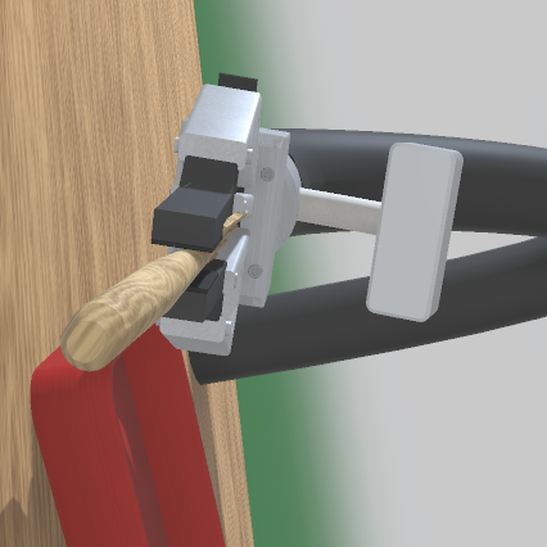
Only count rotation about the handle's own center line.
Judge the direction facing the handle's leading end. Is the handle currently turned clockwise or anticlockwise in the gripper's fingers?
clockwise
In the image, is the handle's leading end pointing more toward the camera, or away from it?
toward
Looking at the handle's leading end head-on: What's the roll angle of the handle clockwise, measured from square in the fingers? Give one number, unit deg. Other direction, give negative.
28
